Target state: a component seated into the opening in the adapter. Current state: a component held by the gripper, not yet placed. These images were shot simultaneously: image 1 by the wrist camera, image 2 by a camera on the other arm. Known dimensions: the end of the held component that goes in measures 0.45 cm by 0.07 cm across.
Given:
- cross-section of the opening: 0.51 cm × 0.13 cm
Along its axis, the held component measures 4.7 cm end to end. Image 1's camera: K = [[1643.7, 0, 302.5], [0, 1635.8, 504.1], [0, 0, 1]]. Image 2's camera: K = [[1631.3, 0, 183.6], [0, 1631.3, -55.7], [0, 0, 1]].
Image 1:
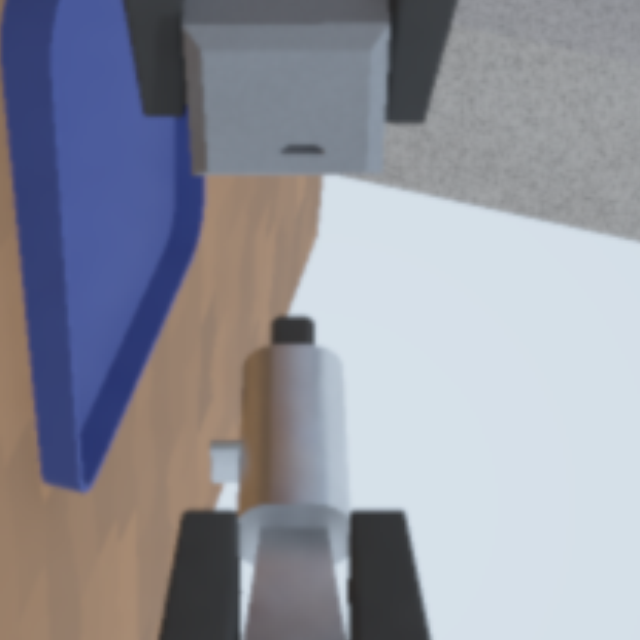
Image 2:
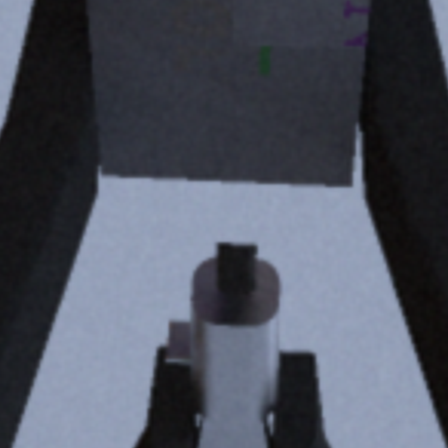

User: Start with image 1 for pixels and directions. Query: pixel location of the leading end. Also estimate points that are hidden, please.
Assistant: (292, 317)
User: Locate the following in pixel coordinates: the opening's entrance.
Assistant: (301, 150)
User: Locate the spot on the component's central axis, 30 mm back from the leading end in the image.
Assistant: (294, 543)
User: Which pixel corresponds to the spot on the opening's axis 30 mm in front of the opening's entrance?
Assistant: (303, 331)
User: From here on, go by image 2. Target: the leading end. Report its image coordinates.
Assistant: (236, 246)
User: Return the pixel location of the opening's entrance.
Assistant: (250, 67)
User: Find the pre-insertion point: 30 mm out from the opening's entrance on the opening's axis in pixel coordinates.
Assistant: (246, 246)
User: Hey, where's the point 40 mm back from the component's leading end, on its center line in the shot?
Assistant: (233, 429)
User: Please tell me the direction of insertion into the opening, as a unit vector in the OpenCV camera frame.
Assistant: [-0.01, -0.71, -0.70]
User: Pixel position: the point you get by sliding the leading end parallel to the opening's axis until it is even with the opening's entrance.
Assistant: (238, 72)
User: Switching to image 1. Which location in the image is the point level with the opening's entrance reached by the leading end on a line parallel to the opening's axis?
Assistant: (291, 144)
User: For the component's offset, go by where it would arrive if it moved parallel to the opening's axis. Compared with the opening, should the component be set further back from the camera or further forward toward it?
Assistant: Further back
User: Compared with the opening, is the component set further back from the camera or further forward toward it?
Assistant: Further forward
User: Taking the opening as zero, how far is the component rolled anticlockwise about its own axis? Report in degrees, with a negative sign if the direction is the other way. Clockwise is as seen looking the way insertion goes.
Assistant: 0
